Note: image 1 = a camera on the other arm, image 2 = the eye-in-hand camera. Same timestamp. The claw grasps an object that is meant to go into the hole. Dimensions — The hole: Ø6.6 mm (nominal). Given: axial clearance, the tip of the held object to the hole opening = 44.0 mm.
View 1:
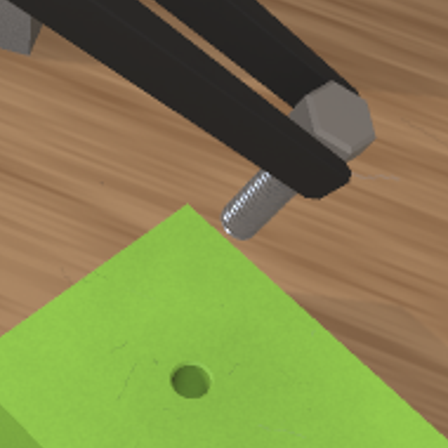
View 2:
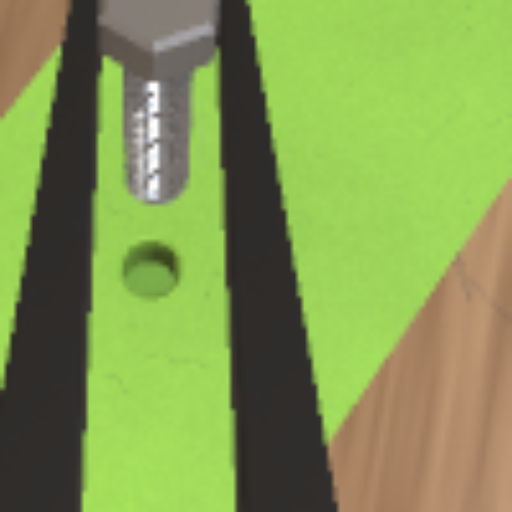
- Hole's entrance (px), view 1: (192,379)
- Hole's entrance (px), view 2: (150,266)
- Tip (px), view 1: (237,222)
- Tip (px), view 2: (156,179)
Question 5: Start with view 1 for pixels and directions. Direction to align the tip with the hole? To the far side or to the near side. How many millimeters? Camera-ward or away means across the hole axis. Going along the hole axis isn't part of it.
0.5 mm to the far side
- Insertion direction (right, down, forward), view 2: [-0.01, 0.31, 0.95]
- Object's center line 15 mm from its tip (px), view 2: (158,83)
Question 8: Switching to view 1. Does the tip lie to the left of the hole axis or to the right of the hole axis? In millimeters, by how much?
0.5 mm right
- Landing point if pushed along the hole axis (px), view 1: (194,382)
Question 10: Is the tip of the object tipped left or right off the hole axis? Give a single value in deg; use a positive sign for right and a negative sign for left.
-20.1
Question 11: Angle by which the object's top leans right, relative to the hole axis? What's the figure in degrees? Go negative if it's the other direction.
20.1
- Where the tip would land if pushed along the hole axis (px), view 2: (154,262)
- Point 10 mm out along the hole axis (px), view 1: (200,348)
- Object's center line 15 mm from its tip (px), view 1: (293,165)
